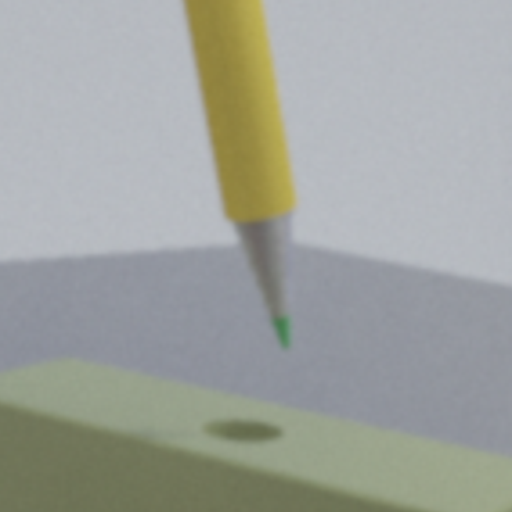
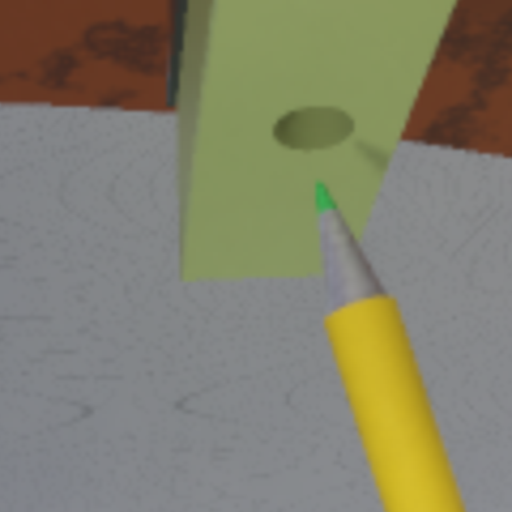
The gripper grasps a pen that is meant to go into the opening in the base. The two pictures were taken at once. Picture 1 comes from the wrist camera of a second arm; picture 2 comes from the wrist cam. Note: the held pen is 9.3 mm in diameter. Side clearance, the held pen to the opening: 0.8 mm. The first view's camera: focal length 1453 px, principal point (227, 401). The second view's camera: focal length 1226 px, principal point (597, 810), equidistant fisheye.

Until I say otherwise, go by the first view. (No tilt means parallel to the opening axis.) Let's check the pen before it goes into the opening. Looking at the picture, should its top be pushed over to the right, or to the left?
Right
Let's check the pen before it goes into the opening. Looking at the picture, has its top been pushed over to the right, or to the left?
Left
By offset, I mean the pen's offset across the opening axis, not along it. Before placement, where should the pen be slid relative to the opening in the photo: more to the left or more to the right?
It should be slid more to the left.
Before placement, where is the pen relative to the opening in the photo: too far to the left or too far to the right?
It's too far to the right.
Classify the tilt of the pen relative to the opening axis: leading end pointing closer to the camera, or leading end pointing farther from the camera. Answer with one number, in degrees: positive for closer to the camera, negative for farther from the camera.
-7.9
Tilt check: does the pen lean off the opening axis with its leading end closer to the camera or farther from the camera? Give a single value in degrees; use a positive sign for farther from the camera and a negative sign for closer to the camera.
7.9
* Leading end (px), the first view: (286, 347)
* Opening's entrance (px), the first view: (242, 430)
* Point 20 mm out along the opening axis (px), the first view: (251, 280)
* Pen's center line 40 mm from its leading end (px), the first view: (228, 33)
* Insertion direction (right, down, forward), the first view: [-0.06, 0.97, 0.25]
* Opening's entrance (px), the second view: (313, 128)
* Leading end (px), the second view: (318, 182)
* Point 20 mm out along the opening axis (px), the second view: (322, 256)
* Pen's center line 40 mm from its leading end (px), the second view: (413, 475)
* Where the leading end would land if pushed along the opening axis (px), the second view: (313, 106)
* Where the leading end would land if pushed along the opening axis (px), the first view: (279, 437)
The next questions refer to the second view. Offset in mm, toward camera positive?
5 mm
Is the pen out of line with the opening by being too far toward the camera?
Yes
